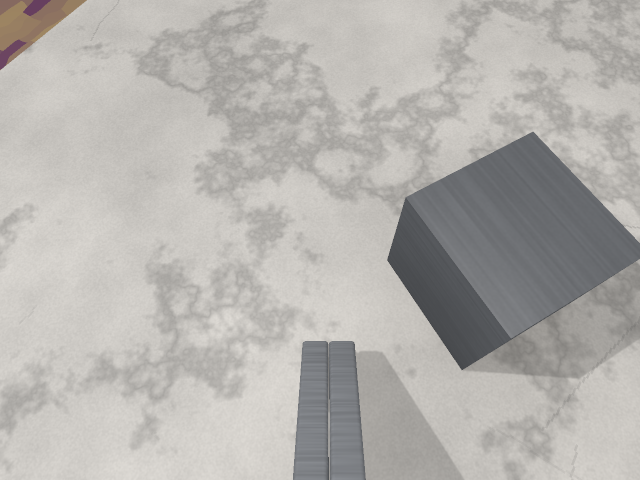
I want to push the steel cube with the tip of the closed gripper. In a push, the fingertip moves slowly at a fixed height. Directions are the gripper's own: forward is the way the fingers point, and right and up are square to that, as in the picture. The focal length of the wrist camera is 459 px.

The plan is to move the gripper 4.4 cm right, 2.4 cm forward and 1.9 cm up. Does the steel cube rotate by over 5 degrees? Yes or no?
Yes

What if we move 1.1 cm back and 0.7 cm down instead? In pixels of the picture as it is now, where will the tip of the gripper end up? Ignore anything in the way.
[328, 404]
